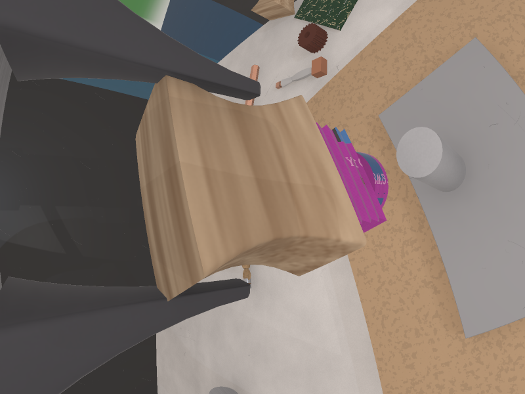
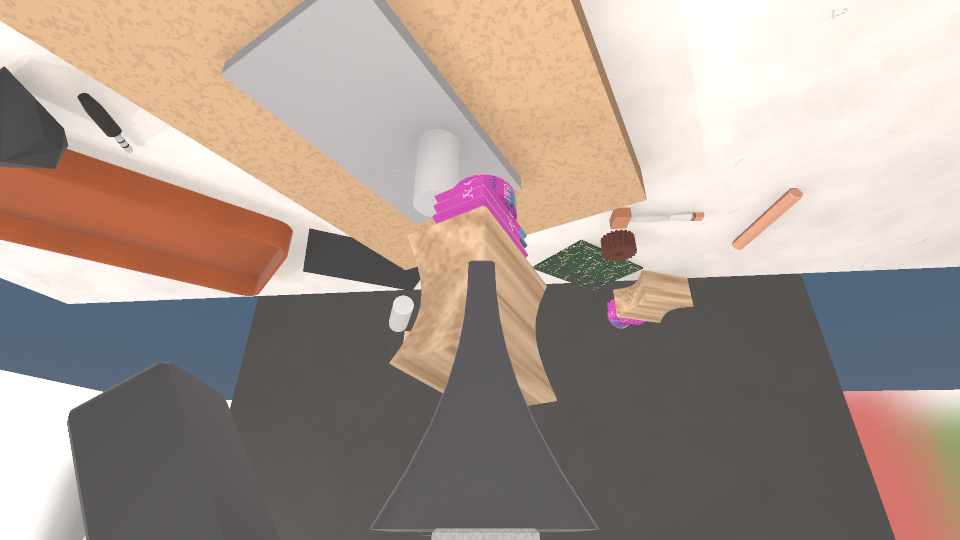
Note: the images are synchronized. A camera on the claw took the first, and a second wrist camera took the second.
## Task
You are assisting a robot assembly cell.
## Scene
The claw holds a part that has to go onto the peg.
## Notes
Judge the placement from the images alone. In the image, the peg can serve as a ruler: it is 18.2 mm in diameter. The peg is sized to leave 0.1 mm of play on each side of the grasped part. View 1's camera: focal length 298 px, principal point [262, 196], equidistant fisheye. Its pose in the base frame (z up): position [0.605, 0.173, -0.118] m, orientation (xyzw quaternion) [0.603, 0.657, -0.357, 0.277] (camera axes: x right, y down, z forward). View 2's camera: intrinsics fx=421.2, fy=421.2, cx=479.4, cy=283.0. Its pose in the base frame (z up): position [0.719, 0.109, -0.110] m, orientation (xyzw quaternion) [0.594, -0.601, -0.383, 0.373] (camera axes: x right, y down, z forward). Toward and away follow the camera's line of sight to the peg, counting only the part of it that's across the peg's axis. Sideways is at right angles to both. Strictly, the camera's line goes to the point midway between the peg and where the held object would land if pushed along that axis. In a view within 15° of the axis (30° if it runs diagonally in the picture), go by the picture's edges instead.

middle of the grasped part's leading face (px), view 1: [359, 186]
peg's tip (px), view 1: [418, 151]
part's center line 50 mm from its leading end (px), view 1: [241, 184]
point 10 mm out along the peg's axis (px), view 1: [406, 143]
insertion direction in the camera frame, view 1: [0.80, 0.13, 0.59]
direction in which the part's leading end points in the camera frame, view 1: [0.80, -0.01, 0.60]
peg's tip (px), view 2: [435, 204]
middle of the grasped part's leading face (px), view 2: [483, 199]
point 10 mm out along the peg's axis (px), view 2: [434, 225]
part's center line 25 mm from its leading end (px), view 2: [482, 252]
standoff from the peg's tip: 7.1 mm
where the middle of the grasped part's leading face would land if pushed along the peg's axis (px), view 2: [483, 183]
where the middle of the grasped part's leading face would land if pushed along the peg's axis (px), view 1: [370, 189]

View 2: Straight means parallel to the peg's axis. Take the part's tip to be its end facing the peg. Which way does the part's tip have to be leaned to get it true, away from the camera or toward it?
Toward

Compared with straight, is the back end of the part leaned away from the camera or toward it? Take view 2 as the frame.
Toward the camera

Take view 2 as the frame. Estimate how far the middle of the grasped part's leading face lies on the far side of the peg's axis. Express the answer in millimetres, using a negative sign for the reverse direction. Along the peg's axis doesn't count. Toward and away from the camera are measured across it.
-14.9

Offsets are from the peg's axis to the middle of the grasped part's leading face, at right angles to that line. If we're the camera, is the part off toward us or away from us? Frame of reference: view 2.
toward us

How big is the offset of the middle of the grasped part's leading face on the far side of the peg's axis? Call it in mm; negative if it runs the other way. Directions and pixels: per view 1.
13.3

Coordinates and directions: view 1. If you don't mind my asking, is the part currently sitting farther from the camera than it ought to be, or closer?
farther
